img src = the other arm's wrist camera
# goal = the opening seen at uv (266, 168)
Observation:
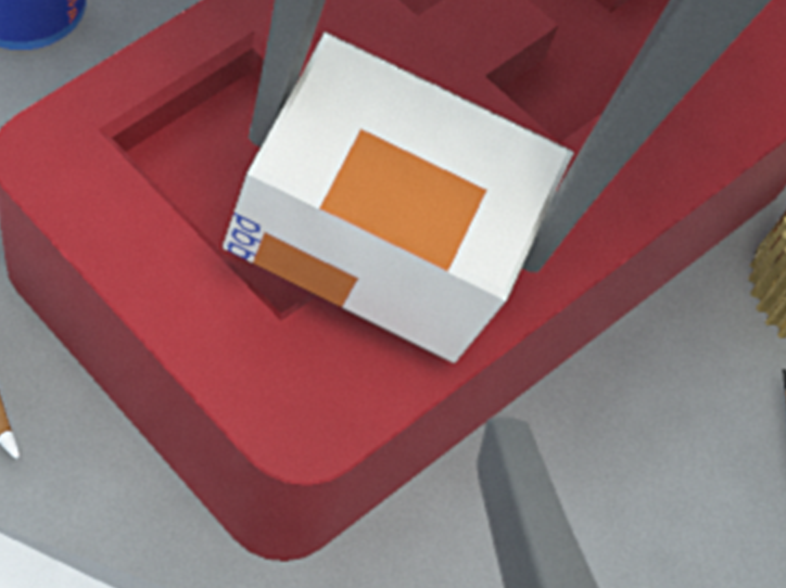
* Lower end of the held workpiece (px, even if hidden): [370, 239]
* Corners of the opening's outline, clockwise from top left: [111, 131], [252, 41], [426, 206], [282, 308]
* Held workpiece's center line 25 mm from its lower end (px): [413, 162]
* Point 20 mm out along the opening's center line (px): [277, 95]
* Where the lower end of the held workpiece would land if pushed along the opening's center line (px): [362, 269]
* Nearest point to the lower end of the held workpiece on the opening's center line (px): [271, 135]
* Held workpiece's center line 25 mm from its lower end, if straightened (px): [397, 146]
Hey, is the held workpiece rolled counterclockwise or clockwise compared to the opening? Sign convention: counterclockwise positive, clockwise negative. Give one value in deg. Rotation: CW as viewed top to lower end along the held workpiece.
25.3
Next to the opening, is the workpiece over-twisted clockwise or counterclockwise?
counterclockwise
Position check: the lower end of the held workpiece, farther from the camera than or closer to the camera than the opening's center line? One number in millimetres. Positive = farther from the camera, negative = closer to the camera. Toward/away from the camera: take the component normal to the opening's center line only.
-17.3
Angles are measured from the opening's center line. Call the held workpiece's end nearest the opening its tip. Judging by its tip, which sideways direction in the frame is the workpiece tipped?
Left
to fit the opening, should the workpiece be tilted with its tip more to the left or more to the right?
right
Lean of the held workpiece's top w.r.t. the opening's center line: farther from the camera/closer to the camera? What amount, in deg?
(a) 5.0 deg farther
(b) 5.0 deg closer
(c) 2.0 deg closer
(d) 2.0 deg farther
b
